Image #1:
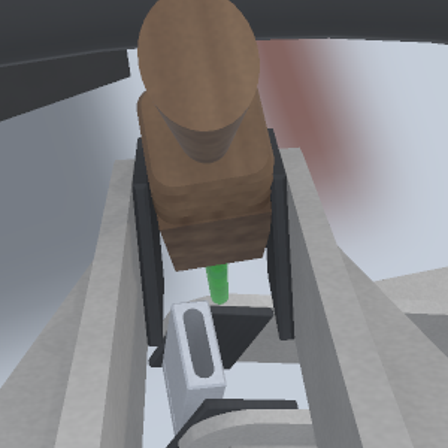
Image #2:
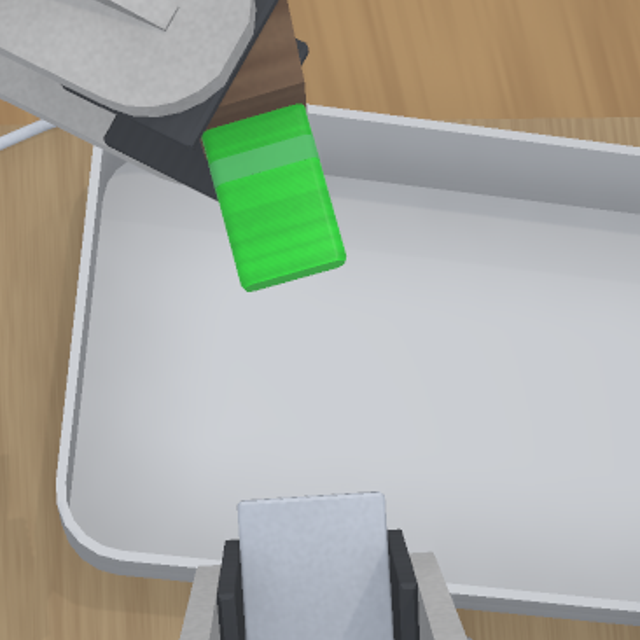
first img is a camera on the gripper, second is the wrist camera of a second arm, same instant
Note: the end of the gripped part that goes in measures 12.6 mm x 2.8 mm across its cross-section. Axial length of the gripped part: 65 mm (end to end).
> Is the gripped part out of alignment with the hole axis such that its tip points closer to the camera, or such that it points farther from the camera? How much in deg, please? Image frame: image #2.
Closer, 10°
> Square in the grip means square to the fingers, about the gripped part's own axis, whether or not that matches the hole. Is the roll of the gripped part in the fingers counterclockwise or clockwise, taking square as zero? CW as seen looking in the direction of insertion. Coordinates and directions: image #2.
Counterclockwise
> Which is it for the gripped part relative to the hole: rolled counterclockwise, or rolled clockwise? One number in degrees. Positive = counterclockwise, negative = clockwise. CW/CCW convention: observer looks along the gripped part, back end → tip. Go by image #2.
0
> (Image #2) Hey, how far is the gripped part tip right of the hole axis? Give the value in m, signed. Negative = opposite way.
-0.0001
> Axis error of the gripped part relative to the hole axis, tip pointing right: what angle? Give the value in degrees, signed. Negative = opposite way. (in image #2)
11
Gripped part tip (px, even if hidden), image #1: (214, 267)
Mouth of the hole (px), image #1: (198, 342)
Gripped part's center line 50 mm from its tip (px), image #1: (203, 124)
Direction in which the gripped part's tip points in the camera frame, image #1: [0.14, 0.46, 0.88]
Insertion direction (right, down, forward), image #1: [-0.01, 0.64, 0.77]
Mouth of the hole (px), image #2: (310, 496)
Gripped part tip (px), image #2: (295, 276)
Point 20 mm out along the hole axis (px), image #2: (299, 323)
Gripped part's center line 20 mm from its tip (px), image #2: (252, 118)
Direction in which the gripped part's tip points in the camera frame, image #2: [0.24, 0.96, -0.15]
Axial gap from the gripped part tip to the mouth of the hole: 0.0255 m
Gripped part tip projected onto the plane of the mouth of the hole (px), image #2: (309, 496)
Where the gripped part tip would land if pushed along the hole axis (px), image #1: (198, 343)
